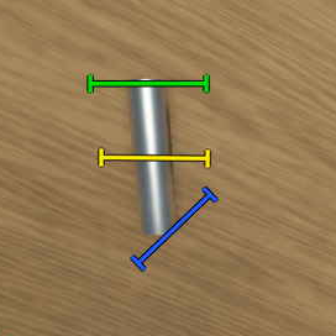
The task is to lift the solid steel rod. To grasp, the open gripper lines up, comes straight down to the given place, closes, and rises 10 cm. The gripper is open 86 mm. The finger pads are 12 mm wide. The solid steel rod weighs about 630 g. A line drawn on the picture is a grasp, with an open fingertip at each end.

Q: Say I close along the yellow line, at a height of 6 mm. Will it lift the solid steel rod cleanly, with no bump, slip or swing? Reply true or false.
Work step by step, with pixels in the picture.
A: Open fingertips: (101, 157) and (207, 158)
Way in: clear.
The fingers overlap it by 25 mm from their tips.
Width at the pads: 30 mm
Once gripped, the pads press on it head-on.
Weight: about 630 g
Center of mass: (153, 160), 1 mm horizontally from the middle of where it's gripped
The pads can hold that.
Answer: true
